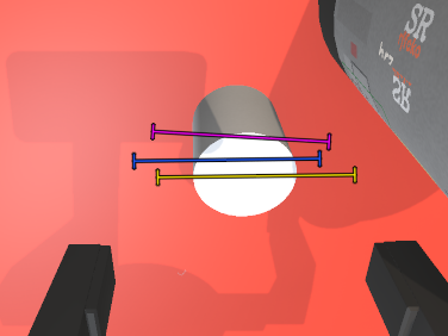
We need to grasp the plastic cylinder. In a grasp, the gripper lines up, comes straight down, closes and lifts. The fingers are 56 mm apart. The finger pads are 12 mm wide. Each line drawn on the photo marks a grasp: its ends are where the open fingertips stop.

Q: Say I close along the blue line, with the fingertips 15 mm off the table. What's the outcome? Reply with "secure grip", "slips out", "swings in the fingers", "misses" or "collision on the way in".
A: secure grip
